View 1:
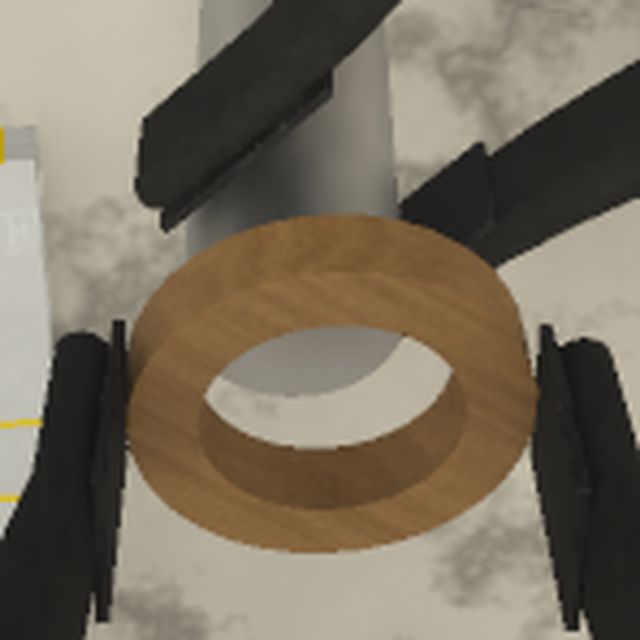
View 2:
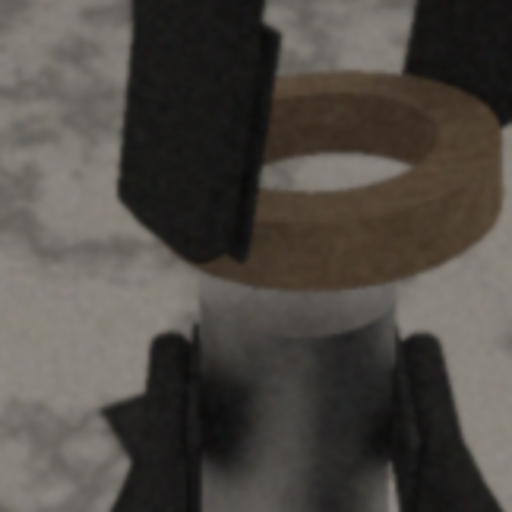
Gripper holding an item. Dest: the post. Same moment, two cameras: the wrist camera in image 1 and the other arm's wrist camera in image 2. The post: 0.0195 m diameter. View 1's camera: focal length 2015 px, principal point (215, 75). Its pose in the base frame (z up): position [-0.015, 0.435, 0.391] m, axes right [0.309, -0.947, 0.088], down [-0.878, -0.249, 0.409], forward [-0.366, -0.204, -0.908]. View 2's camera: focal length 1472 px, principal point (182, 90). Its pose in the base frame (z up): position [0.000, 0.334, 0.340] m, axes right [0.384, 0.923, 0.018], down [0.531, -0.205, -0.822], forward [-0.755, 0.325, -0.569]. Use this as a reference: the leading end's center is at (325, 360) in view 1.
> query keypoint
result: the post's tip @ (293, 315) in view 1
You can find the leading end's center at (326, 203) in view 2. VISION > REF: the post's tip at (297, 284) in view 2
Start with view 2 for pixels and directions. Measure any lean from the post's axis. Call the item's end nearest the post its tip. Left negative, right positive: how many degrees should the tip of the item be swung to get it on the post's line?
-5°
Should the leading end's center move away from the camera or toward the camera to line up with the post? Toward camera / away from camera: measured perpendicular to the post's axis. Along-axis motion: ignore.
away
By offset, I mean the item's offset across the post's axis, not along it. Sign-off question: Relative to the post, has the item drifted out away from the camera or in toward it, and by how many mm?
In toward the camera, 6 mm
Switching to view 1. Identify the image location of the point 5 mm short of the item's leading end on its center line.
(330, 406)
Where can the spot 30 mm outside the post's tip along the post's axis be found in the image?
(294, 586)
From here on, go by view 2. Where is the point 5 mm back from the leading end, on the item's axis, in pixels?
(322, 154)
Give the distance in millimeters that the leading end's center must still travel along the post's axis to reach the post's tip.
12 mm
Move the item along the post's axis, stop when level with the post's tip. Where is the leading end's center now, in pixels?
(324, 315)
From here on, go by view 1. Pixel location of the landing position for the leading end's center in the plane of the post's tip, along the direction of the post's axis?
(323, 263)
